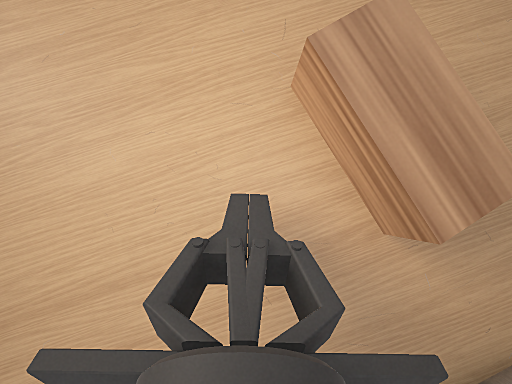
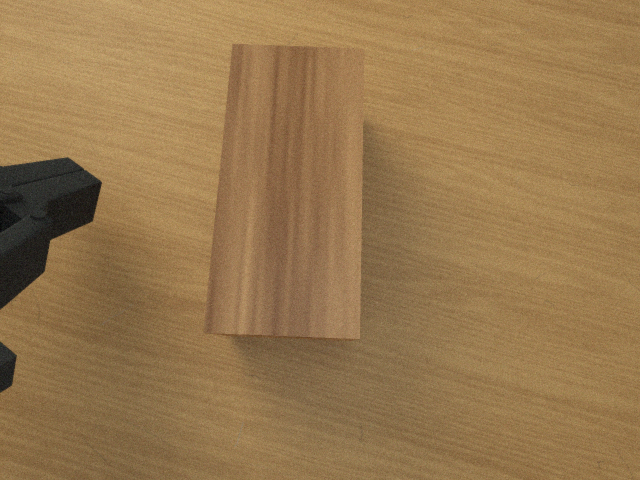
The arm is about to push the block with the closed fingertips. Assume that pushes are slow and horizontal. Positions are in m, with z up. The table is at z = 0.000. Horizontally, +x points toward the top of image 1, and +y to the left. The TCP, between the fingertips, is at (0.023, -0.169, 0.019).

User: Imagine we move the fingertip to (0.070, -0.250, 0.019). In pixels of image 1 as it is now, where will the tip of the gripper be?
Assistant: (384, 131)

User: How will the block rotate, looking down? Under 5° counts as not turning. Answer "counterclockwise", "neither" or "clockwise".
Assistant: neither
